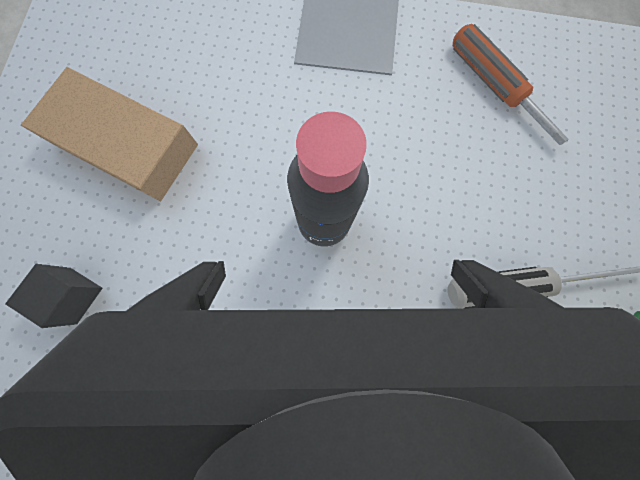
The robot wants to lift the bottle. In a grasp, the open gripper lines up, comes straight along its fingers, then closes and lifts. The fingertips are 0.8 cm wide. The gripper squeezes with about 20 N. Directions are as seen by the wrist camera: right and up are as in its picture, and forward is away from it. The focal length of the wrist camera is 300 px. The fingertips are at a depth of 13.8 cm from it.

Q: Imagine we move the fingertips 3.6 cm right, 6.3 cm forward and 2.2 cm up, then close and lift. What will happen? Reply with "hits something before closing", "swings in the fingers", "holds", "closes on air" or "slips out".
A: hits something before closing
